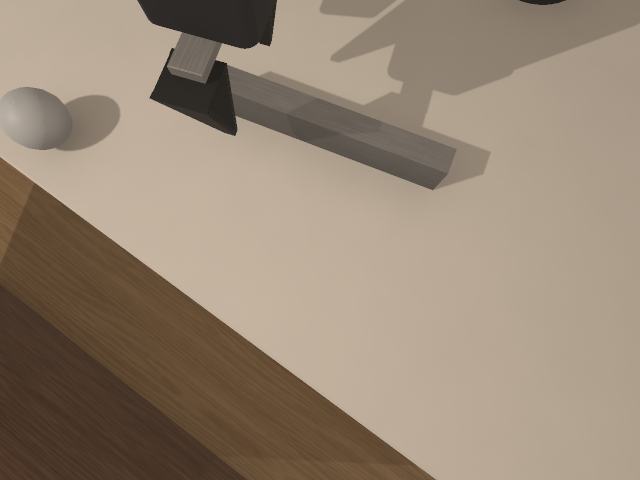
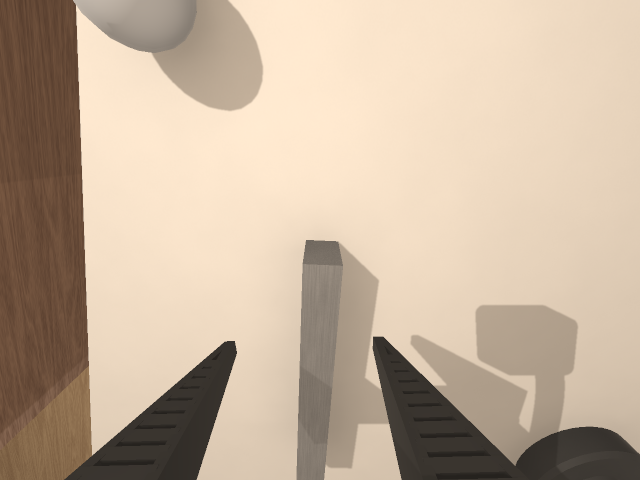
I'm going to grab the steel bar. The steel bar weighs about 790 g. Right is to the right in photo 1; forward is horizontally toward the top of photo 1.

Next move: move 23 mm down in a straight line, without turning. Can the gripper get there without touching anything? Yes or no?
Yes
